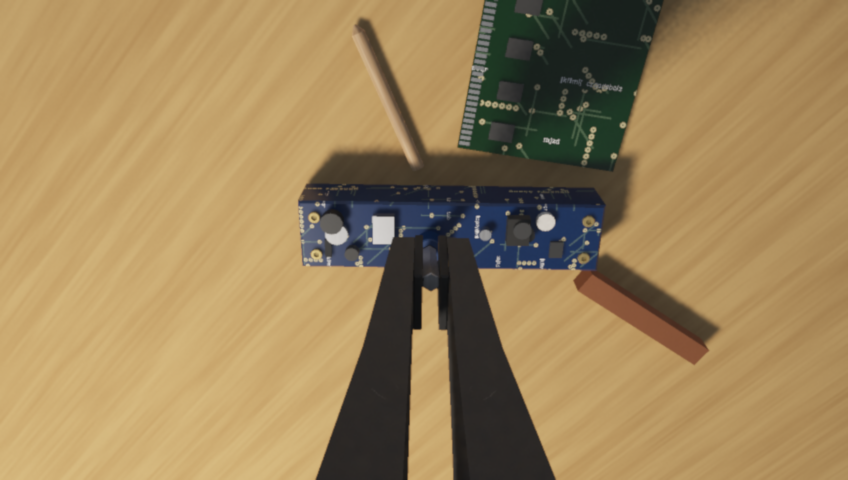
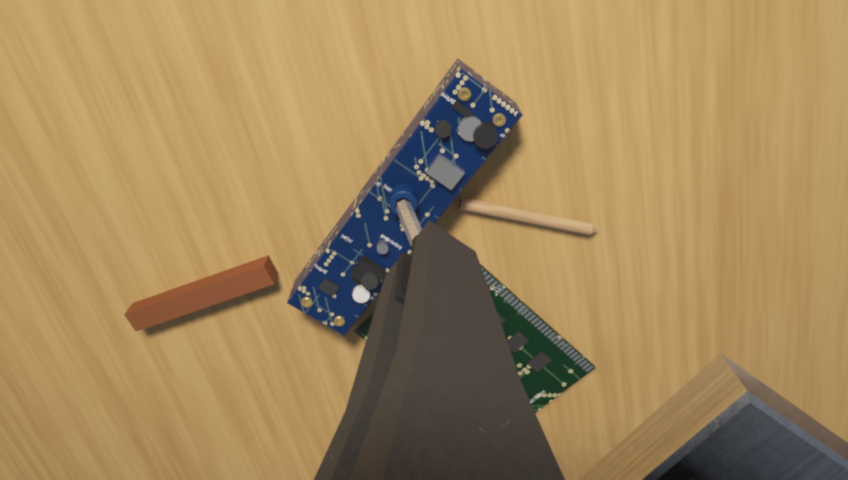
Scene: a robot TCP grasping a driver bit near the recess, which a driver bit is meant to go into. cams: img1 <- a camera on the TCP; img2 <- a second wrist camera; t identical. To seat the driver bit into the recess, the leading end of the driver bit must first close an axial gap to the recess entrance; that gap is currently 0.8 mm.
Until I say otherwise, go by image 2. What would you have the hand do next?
Swing the driver bit's back end 14.6 degrees left and 9.5 degrees toward the camera, pivoting on its tip. Then slide it straight in.
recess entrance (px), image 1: x=429, y=251
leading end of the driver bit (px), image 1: x=429, y=252
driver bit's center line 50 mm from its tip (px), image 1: x=430, y=281
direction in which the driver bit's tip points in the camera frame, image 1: [0.00, -0.13, 0.99]
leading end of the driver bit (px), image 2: x=403, y=205
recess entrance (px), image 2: x=403, y=204
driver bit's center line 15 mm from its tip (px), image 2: x=414, y=231
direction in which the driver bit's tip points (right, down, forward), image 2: [-0.25, -0.58, 0.78]
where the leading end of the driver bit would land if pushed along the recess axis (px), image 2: x=403, y=204
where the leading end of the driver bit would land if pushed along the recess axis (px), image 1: x=429, y=251
